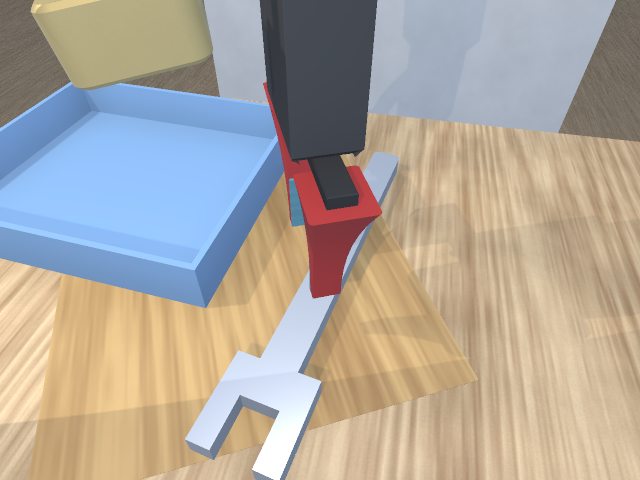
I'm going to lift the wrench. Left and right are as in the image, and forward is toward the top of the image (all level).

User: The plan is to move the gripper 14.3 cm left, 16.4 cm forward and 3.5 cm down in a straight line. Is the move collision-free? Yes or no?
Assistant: No
